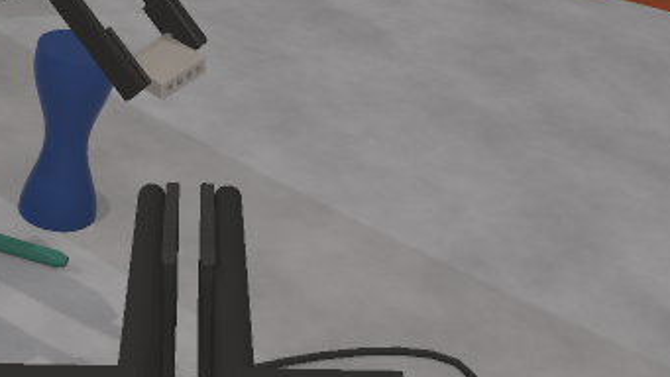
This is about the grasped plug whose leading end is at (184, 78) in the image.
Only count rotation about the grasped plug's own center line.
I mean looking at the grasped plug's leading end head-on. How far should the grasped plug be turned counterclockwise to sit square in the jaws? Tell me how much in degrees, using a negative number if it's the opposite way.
5

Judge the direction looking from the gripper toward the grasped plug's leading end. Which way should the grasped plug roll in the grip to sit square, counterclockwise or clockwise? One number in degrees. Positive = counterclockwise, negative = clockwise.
-5

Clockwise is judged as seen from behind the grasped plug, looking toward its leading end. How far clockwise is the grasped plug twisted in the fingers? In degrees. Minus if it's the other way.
-5
